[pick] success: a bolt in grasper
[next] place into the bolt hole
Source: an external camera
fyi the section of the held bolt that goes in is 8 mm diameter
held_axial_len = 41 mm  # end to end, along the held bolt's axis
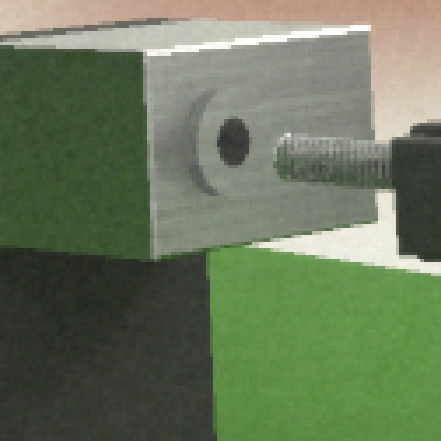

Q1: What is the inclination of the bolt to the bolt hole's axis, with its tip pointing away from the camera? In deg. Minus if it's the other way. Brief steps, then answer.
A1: Tip at [286, 157]
20 mm back along its center line: [385, 166]
If it were straight, that would be at [386, 164]
The difference has a component of 0.9 px closer to the camera
At about 3.84 px/mm, that's 0.9 / 3.84 = 0.2 mm
Its rear end leans asin(0.2 / 20) = 1° that way, so its tip points farther from the camera
Answer: 1
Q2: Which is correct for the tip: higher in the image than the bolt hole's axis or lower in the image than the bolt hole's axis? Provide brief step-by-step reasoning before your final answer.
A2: Tip at [286, 157], bolt hole at [233, 141]
Gap along the axis ≈ 12.2 mm
Pushed straight in, it lands at [228, 153]
Its miss has a component of 11.7 px down in the image
Scale that way ≈ 5.96 px/mm
Offset = 11.7 / 5.96 = 2.0 mm
Answer: Lower
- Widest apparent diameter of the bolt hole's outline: 50 px
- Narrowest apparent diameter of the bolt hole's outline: 32 px
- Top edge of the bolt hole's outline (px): [234, 117]
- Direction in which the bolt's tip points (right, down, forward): [-0.61, 0.02, 0.79]
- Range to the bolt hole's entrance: 63.4 cm
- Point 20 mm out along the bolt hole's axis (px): [330, 148]
